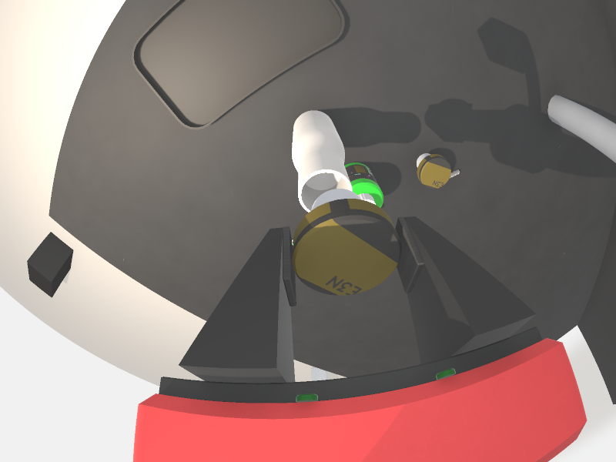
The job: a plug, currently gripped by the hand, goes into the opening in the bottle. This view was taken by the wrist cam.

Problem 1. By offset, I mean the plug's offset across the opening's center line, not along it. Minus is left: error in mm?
4 mm
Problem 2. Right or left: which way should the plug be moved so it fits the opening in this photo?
left
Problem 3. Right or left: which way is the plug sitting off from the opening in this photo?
right
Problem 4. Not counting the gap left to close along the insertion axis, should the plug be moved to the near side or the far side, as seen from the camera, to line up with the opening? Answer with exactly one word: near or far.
far
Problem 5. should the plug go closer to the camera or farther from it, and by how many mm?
farther from the camera, 11 mm
